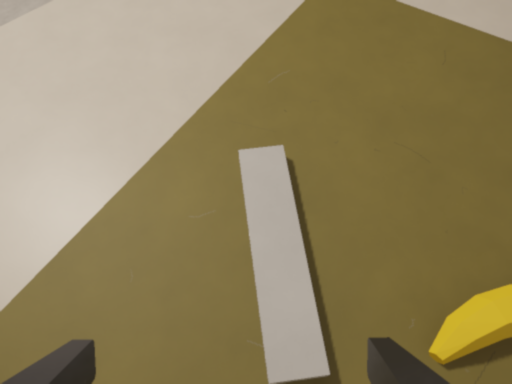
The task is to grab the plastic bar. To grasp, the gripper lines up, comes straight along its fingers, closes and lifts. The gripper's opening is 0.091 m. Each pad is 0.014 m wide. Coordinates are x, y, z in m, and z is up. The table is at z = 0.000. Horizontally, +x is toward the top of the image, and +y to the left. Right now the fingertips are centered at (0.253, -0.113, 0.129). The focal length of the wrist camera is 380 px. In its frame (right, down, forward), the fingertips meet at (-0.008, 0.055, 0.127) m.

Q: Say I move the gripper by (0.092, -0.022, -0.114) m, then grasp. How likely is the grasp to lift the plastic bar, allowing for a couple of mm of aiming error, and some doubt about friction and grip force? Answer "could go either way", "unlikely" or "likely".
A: could go either way

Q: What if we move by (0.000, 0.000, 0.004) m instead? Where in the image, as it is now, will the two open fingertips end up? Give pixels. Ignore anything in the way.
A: (90, 355) and (370, 353)

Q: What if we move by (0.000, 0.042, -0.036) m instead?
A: (29, 368) and (246, 366)

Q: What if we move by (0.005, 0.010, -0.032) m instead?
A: (102, 355) and (322, 353)

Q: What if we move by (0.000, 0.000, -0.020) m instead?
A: (115, 364) and (354, 362)

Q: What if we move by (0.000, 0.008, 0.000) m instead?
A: (72, 357) and (344, 355)

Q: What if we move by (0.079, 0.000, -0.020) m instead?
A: (145, 185) and (333, 183)

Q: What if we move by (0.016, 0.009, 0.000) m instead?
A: (81, 308) and (336, 306)
